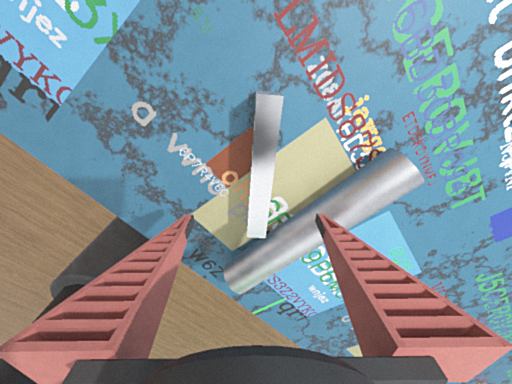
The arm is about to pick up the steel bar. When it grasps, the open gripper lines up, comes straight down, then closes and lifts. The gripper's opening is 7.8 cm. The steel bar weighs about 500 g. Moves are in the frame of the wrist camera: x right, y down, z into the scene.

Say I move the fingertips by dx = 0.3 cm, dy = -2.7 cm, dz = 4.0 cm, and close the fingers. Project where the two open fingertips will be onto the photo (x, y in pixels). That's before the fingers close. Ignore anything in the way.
(212, 180) and (304, 179)

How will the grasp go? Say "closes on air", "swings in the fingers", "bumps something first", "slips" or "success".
success
